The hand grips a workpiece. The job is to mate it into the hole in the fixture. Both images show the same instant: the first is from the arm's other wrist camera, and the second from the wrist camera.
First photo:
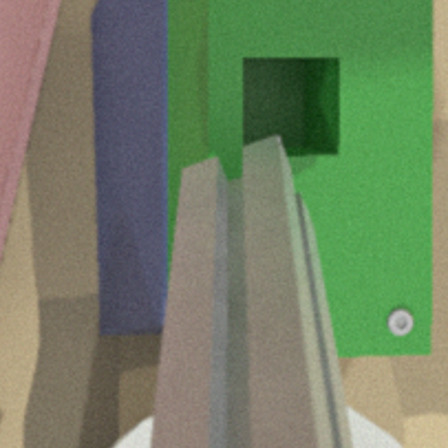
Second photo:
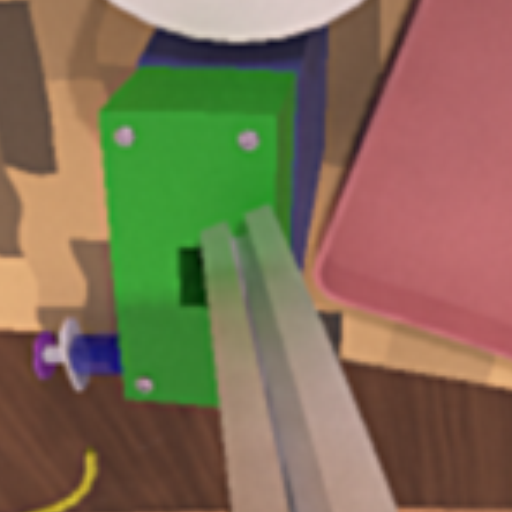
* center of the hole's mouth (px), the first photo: (291,106)
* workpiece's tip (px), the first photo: (247,197)
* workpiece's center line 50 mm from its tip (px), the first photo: (253,327)
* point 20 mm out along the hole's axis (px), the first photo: (329,112)
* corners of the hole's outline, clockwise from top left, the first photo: (243,57), (339,57), (339,155), (242,156)
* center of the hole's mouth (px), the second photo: (213,278)
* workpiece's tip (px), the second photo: (248,249)
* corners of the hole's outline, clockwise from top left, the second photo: (177,246), (248,250), (247,310), (180,305)
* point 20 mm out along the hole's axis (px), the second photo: (195,325)
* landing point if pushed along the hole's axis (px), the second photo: (255,229)
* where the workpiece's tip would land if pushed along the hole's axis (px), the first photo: (233,190)
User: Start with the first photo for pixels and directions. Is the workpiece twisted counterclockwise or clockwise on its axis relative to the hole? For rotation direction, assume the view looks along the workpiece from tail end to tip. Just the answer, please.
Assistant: counterclockwise
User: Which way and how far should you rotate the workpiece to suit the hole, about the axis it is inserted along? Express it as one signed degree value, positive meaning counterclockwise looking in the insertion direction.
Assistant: -22°
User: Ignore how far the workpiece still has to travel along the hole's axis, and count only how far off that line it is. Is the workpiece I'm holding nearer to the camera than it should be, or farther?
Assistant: It's nearer than it should be.
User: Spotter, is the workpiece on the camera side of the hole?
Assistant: Yes
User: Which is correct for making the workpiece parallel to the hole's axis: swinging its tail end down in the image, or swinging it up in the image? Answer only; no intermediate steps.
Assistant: up
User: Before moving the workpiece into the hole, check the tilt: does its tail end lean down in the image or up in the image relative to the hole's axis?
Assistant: down
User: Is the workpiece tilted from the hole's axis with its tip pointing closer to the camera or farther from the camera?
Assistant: farther
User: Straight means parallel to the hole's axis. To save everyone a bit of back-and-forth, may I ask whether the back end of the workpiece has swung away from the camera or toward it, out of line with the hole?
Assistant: Toward
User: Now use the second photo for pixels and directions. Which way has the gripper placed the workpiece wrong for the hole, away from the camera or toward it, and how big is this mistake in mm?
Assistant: Toward the camera, 15 mm.
